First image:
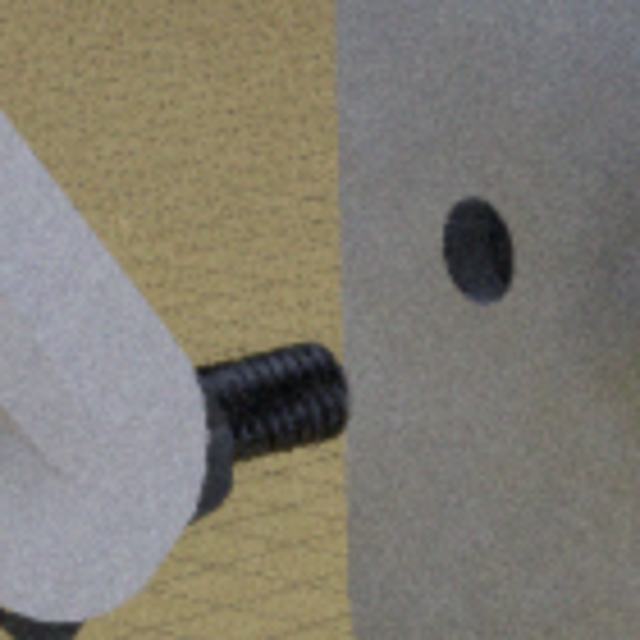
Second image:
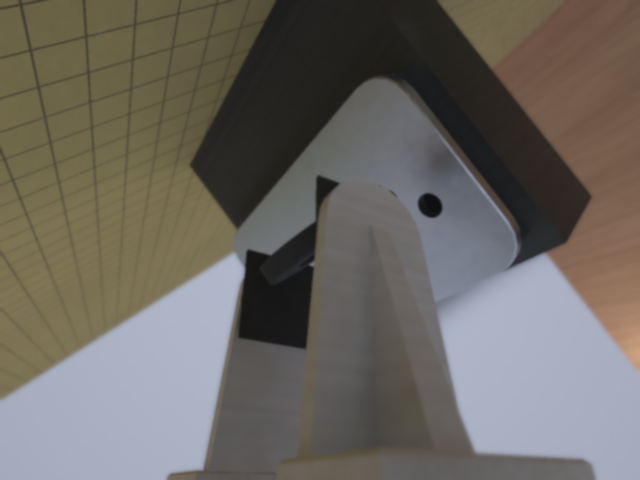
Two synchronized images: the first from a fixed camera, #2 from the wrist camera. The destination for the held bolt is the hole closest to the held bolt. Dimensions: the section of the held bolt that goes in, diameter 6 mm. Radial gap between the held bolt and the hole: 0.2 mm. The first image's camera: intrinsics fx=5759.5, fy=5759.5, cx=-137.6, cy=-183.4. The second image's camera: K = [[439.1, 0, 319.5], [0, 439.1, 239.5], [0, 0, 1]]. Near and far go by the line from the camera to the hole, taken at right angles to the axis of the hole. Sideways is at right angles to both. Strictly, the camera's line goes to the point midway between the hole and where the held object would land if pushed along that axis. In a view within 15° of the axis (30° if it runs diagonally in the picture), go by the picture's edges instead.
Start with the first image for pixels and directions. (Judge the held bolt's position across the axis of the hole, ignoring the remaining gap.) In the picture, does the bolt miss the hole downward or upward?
It misses downward in the picture.
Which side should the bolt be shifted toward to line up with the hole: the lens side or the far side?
the lens side
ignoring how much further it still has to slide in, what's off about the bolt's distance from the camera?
it's too far
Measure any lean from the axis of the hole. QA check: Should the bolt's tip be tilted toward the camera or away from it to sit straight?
The tip should be tilted 5.2° away from the camera.
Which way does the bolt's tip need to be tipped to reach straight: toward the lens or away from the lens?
Away from the lens, by 5.2°.
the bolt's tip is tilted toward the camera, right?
yes
